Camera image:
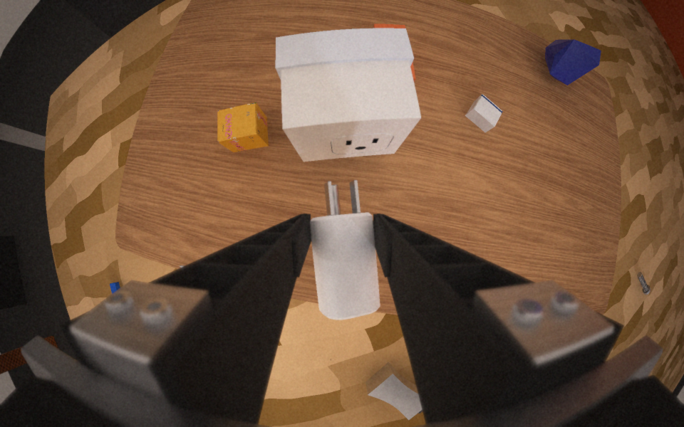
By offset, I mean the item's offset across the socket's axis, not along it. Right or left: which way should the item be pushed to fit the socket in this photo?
It should be pushed to the right.
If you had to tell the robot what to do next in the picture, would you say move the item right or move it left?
I'd say move it right.
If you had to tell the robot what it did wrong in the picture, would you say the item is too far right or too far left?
I'd say it's too far left.
